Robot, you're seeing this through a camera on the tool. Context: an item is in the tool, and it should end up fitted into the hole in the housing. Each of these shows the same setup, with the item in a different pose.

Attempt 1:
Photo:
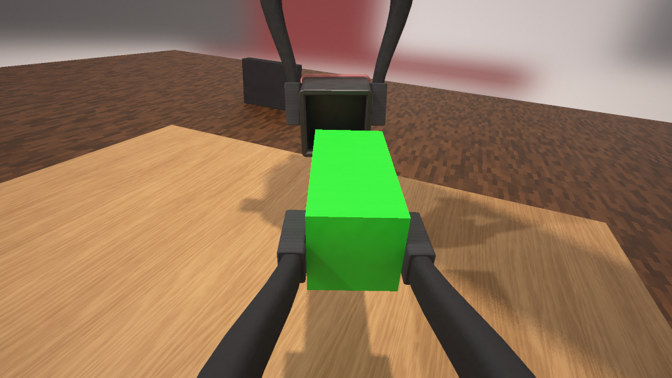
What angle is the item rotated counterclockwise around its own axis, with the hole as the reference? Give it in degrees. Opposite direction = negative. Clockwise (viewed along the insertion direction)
-1

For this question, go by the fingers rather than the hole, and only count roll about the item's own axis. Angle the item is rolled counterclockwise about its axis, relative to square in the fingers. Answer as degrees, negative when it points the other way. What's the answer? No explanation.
0

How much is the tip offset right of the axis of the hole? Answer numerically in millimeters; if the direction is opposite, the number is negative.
+5

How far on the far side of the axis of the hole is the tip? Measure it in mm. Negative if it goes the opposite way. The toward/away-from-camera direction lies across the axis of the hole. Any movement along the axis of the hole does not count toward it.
+8
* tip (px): x=347, y=160
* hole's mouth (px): x=335, y=125
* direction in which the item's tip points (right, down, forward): [0.00, -0.52, 0.85]

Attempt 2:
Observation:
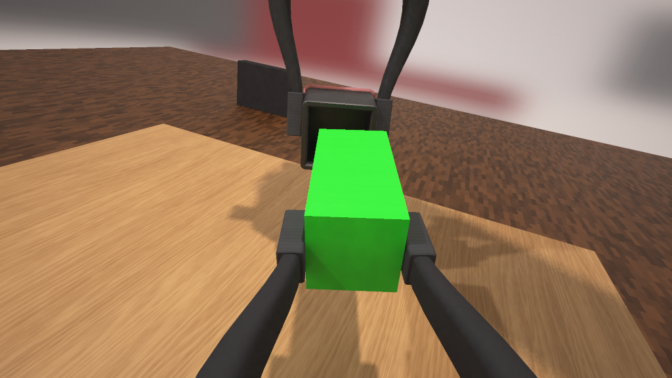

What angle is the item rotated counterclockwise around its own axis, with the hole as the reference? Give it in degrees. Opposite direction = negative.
+3

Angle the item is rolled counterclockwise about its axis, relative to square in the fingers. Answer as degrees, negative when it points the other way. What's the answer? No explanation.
0

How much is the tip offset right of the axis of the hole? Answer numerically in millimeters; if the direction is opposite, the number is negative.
+6

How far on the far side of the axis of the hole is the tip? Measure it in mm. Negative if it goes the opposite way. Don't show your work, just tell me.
+4
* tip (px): x=351, y=159
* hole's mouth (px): x=337, y=139
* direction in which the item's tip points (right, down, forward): [0.03, -0.53, 0.85]

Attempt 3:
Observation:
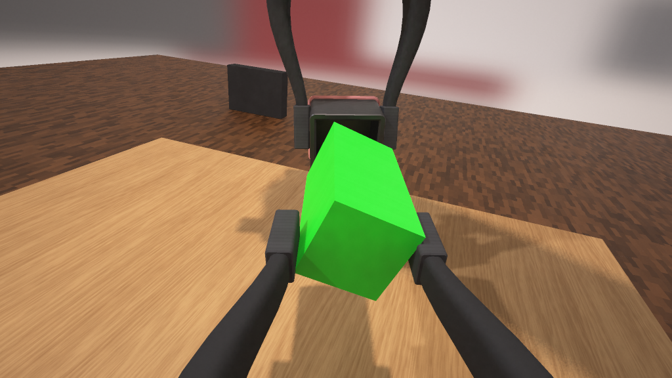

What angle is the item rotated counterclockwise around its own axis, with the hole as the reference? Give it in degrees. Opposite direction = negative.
-24

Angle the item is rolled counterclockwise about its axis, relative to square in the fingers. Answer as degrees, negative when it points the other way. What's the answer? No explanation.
-24

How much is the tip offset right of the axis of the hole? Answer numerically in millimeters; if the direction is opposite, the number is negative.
0

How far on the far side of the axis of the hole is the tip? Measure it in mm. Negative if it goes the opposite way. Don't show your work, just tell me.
0
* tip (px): x=348, y=162
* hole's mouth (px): x=346, y=150
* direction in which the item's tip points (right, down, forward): [0.00, -0.50, 0.86]

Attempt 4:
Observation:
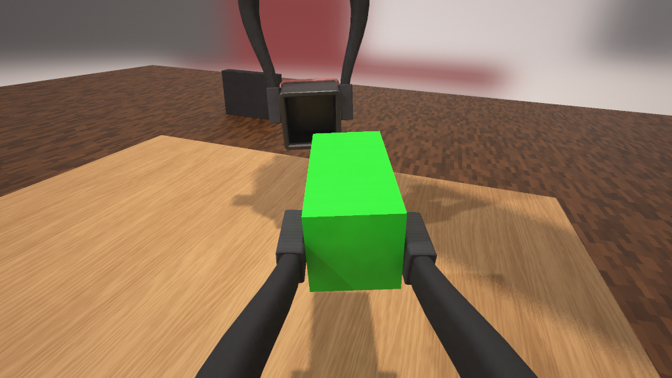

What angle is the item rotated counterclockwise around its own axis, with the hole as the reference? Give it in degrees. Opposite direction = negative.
+1

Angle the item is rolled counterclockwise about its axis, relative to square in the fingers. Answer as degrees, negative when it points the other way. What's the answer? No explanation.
+4

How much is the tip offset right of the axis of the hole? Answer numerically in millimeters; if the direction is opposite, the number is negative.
+17
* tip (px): x=347, y=162
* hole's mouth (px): x=311, y=121
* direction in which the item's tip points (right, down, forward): [0.00, -0.50, 0.86]

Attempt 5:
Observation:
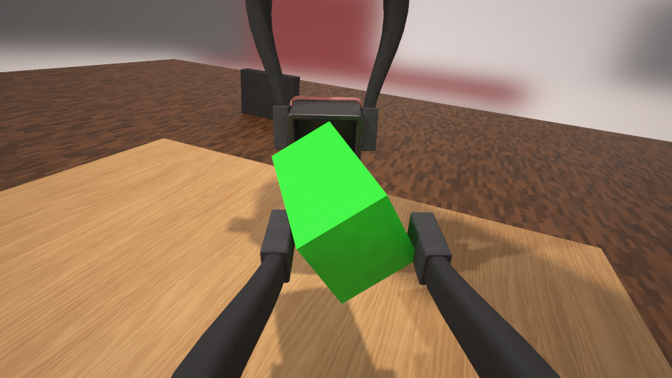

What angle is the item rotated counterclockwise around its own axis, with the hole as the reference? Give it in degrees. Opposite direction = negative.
+29

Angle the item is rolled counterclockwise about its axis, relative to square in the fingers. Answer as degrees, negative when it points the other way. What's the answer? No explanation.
+29

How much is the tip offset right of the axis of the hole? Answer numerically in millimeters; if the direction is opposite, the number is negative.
-4
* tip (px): x=316, y=164
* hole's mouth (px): x=324, y=150
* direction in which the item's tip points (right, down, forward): [-0.26, -0.49, 0.83]

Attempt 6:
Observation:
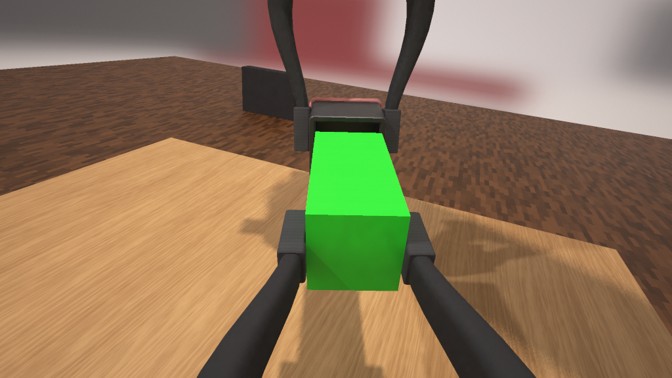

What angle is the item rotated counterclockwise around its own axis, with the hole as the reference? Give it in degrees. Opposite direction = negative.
0

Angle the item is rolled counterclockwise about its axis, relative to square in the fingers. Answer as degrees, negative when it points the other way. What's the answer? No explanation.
0

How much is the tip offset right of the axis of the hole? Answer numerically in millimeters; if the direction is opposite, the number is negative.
0

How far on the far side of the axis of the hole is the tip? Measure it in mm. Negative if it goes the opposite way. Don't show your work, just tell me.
0
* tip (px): x=347, y=162
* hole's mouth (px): x=346, y=153
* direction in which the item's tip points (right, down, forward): [0.00, -0.50, 0.86]

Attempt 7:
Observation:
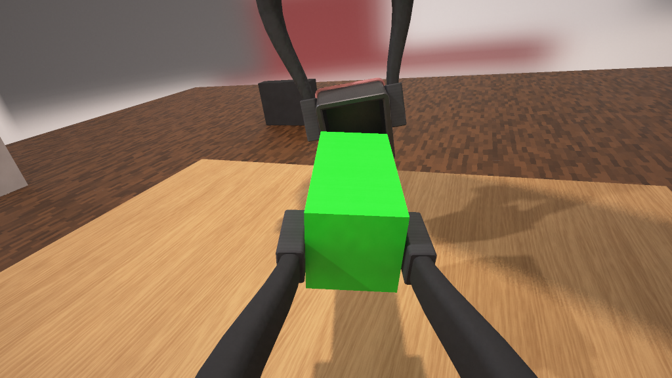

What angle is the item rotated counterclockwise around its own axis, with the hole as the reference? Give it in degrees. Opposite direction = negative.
-12

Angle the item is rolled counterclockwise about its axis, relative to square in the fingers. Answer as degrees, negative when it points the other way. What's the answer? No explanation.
0

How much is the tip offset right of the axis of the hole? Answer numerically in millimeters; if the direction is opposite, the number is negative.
-5

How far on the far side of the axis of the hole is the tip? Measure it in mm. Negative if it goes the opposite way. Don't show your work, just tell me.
+6
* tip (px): x=352, y=162
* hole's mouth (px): x=356, y=133
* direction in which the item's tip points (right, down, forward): [0.04, -0.50, 0.86]

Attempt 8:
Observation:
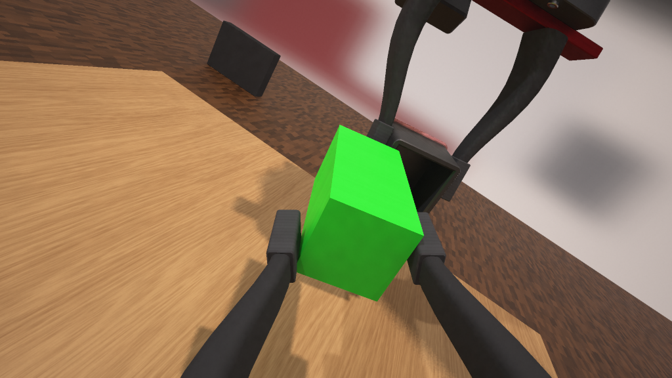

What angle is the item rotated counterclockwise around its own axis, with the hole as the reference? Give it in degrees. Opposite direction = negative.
+2

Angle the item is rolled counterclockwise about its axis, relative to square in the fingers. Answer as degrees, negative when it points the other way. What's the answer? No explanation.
-22

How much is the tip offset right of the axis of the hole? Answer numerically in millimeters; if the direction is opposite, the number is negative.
-24

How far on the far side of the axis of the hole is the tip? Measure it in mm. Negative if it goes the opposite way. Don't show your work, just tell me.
-20
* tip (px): x=355, y=165
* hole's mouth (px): x=409, y=184
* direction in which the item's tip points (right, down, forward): [0.06, -0.48, 0.88]
